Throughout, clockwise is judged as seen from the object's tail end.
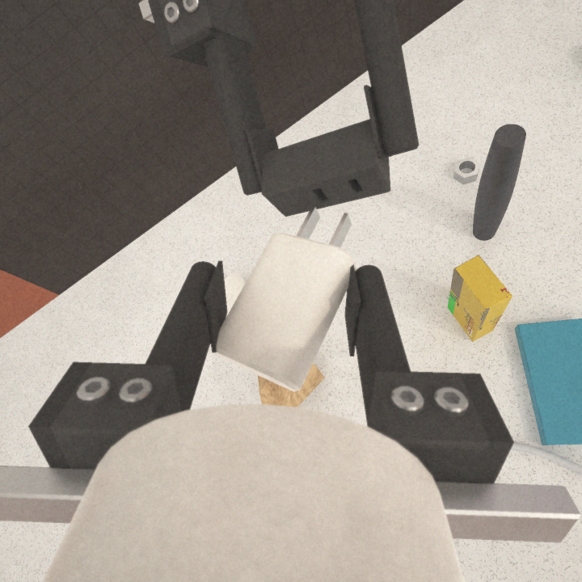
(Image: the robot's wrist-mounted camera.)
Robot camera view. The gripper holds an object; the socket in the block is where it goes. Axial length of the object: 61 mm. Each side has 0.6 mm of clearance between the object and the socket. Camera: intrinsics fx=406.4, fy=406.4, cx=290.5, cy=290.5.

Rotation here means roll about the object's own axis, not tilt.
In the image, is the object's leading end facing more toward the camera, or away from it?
away
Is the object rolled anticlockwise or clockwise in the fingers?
anticlockwise
